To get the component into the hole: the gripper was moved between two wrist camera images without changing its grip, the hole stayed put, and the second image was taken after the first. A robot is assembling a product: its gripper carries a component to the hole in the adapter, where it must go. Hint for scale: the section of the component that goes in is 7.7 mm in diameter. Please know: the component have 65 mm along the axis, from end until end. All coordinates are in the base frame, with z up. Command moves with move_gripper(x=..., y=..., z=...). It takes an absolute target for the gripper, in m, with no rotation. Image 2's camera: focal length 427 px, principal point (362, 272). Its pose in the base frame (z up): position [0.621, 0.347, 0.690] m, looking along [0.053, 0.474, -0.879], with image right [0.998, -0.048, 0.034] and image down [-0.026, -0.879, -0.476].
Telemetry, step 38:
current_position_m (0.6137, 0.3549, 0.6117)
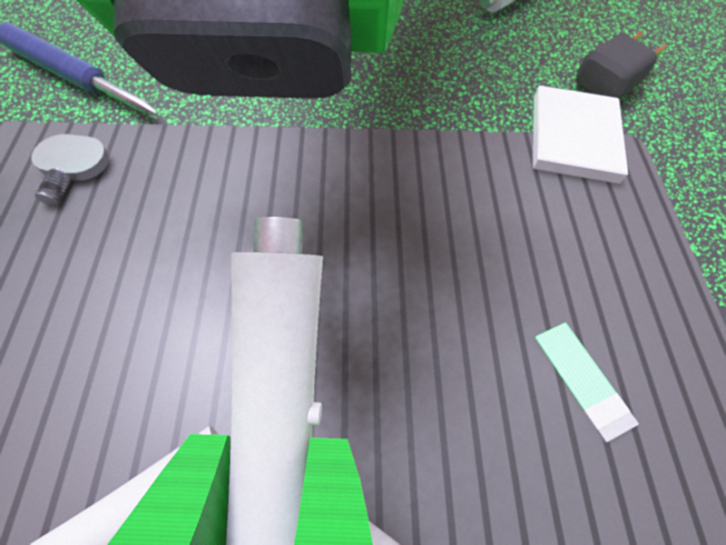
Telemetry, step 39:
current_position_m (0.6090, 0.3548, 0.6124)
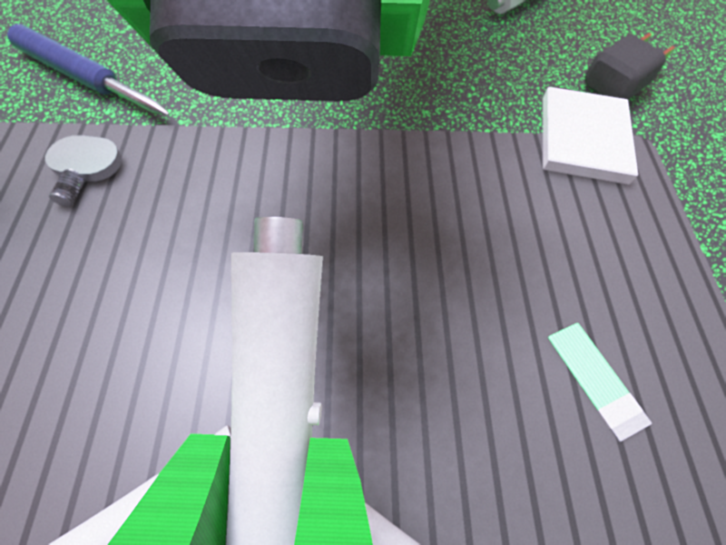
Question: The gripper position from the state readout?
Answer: (0.6090, 0.3548, 0.6124)

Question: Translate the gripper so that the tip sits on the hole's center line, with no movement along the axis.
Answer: move_gripper(x=0.6090, y=0.3548, z=0.6124)
